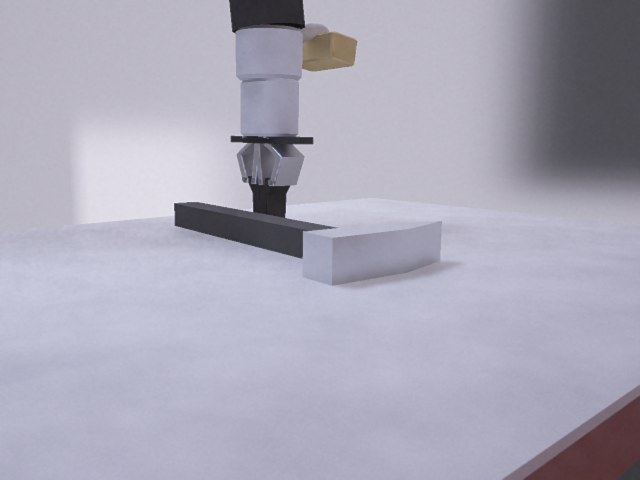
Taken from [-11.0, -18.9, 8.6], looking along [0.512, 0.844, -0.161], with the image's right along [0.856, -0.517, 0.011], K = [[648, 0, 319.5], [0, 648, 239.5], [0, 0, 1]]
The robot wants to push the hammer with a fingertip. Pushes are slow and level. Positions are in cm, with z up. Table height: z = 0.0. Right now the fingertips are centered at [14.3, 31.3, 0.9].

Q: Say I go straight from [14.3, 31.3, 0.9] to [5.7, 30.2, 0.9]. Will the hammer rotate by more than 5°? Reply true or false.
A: true
